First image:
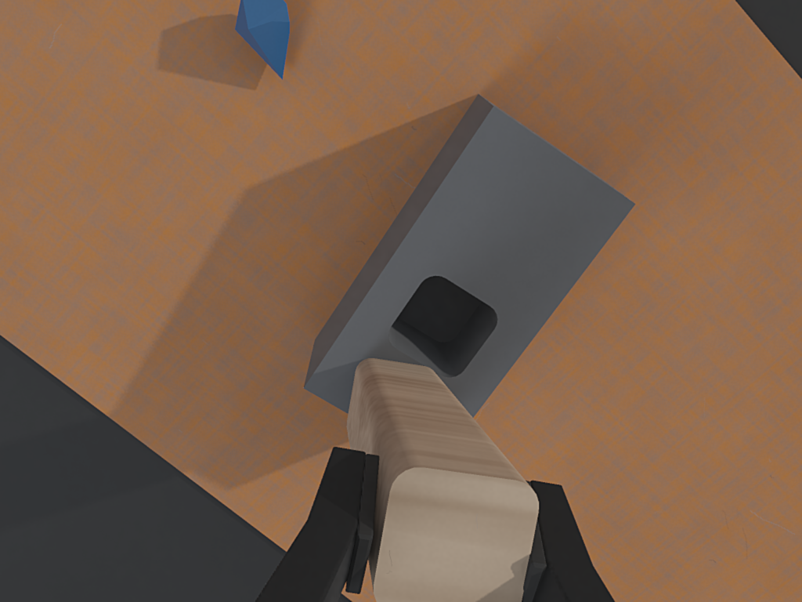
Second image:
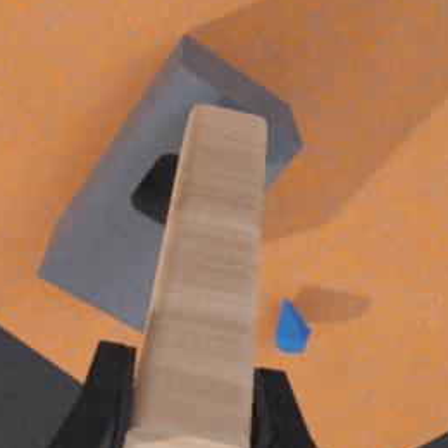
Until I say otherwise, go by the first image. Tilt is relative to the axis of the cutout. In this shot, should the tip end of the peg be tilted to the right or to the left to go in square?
It should be tilted to the right.
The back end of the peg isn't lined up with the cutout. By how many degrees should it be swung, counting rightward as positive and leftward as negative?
-6°
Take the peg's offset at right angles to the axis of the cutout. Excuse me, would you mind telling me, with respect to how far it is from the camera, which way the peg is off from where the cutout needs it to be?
Too far from the camera
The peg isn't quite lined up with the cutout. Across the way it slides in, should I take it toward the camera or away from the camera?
toward
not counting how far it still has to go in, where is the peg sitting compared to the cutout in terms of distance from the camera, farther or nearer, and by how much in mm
farther, 20.2 mm
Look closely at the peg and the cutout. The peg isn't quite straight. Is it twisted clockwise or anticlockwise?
anticlockwise
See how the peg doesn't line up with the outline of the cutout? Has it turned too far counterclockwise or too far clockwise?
counterclockwise
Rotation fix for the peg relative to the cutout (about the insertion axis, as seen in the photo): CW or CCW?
CW
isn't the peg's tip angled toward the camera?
no
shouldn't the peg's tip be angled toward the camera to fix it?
yes
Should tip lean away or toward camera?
toward
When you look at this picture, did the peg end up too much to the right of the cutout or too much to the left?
left
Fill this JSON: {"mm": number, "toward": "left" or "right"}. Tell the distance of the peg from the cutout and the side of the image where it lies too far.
{"mm": 15.9, "toward": "left"}
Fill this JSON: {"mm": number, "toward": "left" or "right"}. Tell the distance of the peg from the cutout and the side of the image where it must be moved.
{"mm": 15.9, "toward": "right"}
